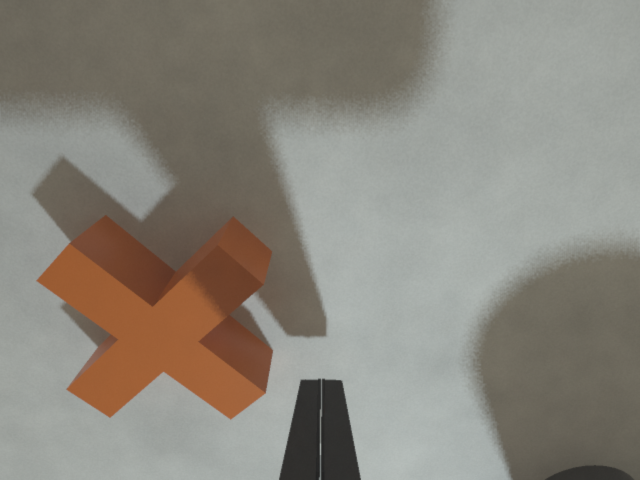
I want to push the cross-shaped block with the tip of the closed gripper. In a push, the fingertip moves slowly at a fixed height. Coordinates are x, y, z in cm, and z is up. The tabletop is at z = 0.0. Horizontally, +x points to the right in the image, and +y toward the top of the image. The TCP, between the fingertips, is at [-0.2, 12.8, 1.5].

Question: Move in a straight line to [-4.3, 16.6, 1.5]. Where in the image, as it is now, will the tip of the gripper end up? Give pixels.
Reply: [190, 290]

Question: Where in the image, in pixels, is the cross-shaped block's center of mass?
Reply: [169, 320]

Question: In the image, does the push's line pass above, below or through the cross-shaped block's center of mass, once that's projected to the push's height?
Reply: Above it

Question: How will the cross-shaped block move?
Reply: It slides, and turns counterclockwise by about 25° (seen from above).
